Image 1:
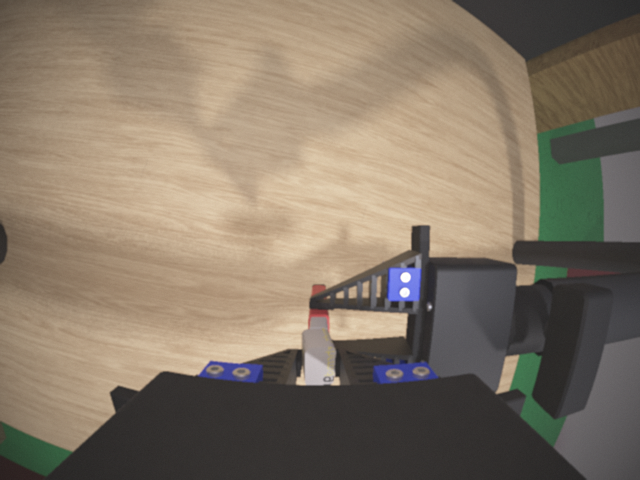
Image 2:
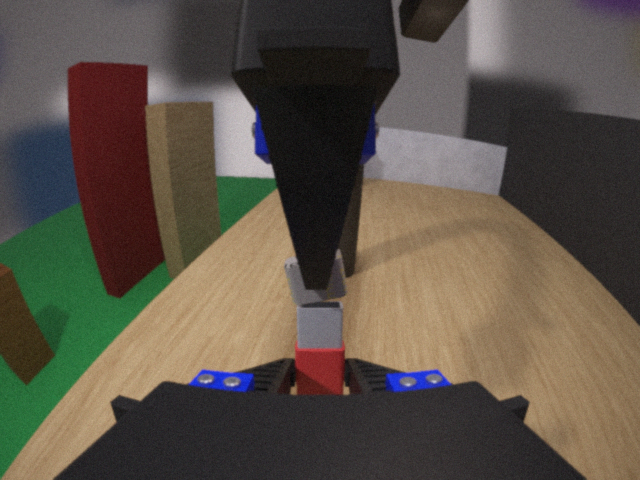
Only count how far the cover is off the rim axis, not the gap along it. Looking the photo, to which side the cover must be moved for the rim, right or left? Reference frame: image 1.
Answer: Right
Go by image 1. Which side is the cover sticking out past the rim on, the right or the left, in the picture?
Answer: left
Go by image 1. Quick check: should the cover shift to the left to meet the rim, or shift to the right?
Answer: It should shift to the right.
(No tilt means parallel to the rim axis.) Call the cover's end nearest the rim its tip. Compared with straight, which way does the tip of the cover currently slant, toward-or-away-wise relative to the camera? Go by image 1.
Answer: Toward the camera
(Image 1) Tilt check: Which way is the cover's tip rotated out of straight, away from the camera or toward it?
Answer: The tip is rotated 11° toward the camera.
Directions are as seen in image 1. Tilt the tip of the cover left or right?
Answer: Right
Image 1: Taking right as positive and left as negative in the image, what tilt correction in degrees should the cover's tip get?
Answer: 9°
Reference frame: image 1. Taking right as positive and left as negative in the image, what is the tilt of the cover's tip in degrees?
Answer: -9°
